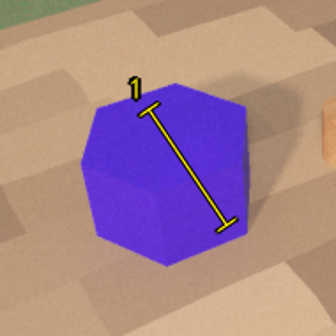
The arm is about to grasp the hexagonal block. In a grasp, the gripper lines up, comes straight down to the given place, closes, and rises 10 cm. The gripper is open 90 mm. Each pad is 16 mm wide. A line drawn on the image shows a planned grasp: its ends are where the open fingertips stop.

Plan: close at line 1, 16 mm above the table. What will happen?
It's held firmly, and lifts cleanly.
